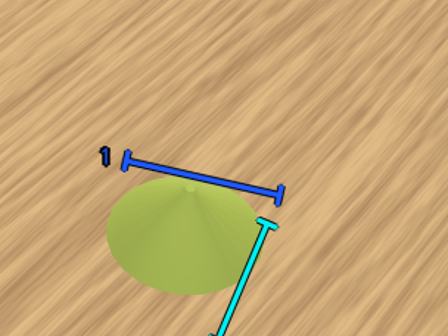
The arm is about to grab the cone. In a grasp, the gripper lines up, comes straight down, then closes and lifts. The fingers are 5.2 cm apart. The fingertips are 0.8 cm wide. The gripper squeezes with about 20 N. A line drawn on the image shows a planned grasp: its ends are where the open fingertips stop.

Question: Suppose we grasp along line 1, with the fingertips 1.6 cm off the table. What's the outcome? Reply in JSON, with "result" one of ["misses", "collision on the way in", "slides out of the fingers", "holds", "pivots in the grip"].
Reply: {"result": "slides out of the fingers"}
